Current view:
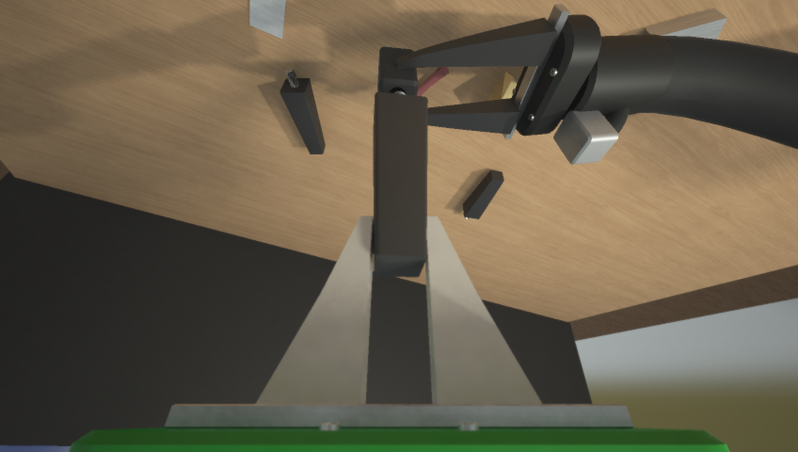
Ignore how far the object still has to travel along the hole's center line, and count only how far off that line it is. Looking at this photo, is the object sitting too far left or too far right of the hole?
It's sitting too far right.
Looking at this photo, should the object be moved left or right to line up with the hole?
It should be moved left.
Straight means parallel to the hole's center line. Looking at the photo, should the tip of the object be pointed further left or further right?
It should be pointed further left.
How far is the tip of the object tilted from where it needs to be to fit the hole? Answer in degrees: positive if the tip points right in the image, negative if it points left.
+1.9°
